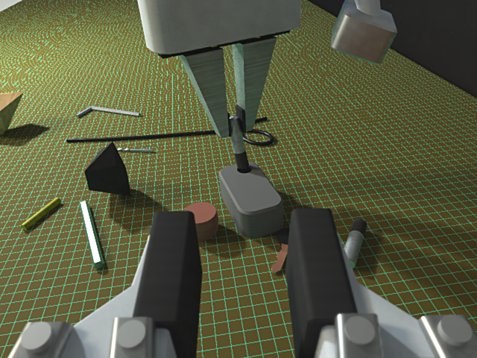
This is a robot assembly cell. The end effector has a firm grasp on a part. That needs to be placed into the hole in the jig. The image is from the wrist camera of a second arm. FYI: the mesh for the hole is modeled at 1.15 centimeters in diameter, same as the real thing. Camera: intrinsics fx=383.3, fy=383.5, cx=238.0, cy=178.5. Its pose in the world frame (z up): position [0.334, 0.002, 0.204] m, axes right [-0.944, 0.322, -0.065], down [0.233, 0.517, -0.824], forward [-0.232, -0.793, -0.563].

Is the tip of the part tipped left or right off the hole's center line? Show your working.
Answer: Tip at [243, 166]
30 mm back along its center line: [235, 134]
If it were straight, that would be at [241, 135]
The difference has a component of 5.4 px left
At about 1.21 px/mm, that's 5.4 / 1.21 = 4.5 mm
Its top leans asin(4.5 / 30) = 9° that way, so its tip points right
So: Right

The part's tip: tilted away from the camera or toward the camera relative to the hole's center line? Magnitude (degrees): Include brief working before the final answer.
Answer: Tip at [243, 166]
30 mm back along its center line: [235, 134]
If it were straight, that would be at [241, 135]
The difference has a component of 2.3 px away from the camera
At about 0.57 px/mm, that's 2.3 / 0.57 = 4.0 mm
Its top leans asin(4.0 / 30) = 8° that way, so its tip points toward the camera
So: Toward, 8 degrees

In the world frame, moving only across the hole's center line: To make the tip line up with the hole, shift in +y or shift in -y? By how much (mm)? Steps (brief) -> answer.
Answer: Move right ≈ 1.2 mm, along [-0.95, 0.30, 0.00]
Move away from the camera ≈ -2.8 mm, along [-0.30, -0.95, 0.00]
y: 1.2 × 0.3 + -2.8 × -0.95 = 3.0 mm
So: +y, 3.0 mm

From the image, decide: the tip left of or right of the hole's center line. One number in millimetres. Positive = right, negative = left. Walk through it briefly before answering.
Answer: Tip at [243, 166], hole at [244, 169]
Gap along the axis ≈ 1.1 mm
Pushed straight in, it lands at [243, 167]
Its miss has a component of 1.4 px left
Scale that way ≈ 1.15 px/mm
Offset = 1.4 / 1.15 = 1.2 mm
So: -1.2

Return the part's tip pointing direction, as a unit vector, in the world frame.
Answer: [-0.10, 0.18, -0.98]

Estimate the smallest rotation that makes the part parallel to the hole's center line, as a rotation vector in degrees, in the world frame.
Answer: [-10, -6, 0]

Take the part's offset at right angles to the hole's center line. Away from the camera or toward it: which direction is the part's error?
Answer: Away from the camera.

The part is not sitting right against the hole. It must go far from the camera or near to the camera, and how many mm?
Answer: Near to the camera, by 2.8 mm.

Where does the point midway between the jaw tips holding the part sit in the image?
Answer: [234, 132]

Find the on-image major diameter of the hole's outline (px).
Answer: 13 px

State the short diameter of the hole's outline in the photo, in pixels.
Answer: 7 px

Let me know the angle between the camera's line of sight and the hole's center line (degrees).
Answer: 57 degrees

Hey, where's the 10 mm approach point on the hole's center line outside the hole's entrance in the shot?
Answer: [244, 159]

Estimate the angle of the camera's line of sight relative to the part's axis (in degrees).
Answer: 66 degrees

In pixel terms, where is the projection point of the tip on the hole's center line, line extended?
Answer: [244, 167]
